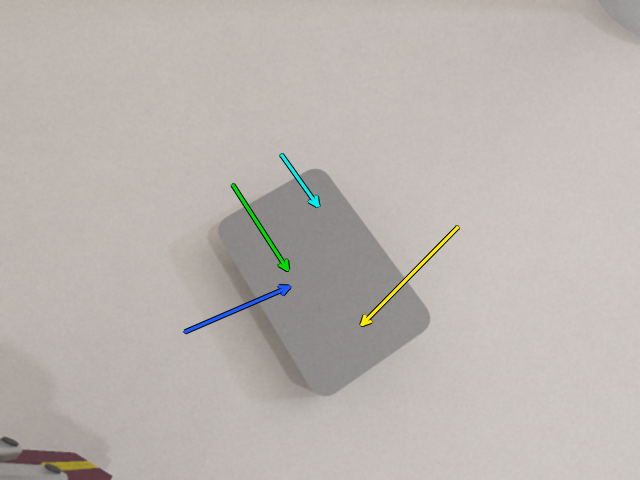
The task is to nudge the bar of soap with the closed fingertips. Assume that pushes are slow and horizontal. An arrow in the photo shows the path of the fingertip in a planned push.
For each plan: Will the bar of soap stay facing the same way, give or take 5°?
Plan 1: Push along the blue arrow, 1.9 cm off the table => Yes.
